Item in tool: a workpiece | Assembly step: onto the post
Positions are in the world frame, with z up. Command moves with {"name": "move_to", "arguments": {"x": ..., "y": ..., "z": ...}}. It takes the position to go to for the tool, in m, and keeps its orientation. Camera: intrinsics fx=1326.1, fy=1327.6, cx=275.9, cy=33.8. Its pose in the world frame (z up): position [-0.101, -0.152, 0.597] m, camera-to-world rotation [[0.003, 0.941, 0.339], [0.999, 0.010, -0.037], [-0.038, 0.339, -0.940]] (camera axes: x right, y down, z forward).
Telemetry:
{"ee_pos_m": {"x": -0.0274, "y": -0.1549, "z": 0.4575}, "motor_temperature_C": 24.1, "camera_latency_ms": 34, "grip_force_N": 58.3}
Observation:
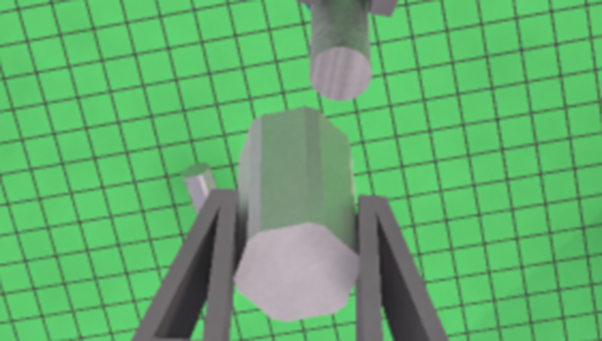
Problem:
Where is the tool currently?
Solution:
{"x": -0.0274, "y": -0.1549, "z": 0.4575}
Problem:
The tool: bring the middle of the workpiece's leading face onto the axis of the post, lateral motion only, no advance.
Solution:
{"name": "move_to", "arguments": {"x": -0.0277, "y": -0.1490, "z": 0.4575}}
